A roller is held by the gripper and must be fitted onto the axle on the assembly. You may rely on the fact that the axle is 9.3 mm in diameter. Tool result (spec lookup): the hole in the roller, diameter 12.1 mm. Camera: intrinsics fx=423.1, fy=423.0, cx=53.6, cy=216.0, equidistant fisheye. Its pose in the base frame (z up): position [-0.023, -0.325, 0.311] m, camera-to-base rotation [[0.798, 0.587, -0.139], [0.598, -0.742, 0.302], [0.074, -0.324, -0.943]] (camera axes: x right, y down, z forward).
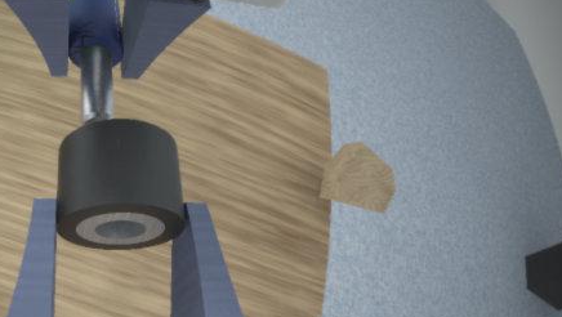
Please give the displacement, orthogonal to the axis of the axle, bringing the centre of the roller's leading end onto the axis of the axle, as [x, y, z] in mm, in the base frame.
[-3.9, -2.8, -1.6]

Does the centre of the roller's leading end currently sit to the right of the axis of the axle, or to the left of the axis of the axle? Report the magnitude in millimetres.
Right, 5.0 mm

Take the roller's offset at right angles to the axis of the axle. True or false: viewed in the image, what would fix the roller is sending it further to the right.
False

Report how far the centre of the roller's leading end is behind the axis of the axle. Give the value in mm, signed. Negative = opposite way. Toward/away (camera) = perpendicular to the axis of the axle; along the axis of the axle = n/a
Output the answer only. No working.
-0.6

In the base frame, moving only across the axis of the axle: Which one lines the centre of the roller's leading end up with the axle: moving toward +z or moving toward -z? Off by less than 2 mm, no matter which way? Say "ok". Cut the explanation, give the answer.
ok

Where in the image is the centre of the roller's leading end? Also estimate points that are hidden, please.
(118, 151)

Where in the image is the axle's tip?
(97, 125)

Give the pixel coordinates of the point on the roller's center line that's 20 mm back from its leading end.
(120, 224)

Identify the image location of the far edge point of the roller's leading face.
(117, 178)

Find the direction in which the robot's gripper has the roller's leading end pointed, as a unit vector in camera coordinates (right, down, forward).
[0.04, -0.92, 0.38]

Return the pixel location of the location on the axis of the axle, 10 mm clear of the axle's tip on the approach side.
(98, 157)

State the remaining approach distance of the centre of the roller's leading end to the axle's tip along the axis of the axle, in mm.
8.7 mm

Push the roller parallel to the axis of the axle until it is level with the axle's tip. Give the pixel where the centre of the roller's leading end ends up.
(116, 123)

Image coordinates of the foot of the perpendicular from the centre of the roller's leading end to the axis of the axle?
(98, 152)
